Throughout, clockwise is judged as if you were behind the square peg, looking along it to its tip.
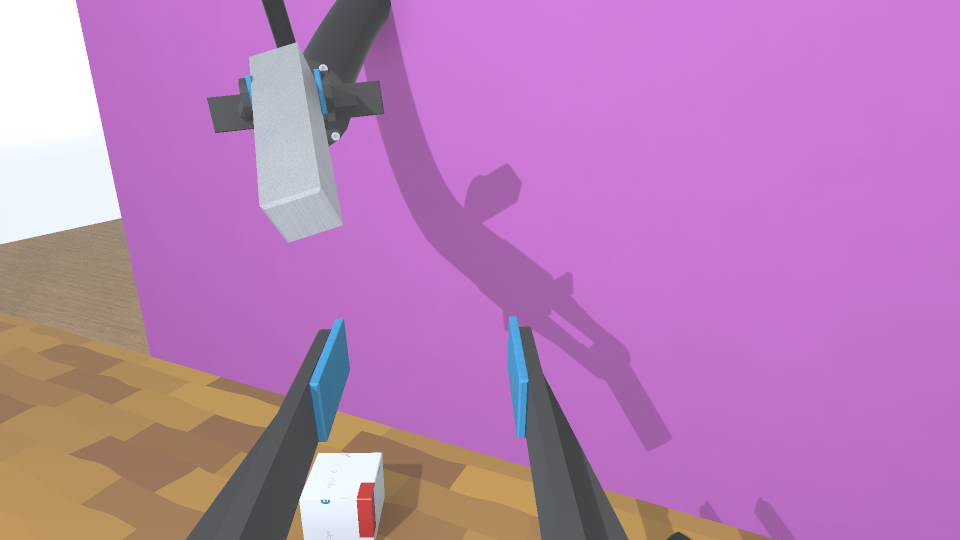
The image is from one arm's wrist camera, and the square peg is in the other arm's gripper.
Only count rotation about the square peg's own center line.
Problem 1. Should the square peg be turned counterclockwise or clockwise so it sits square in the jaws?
Counterclockwise
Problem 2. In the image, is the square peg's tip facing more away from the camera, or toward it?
Toward
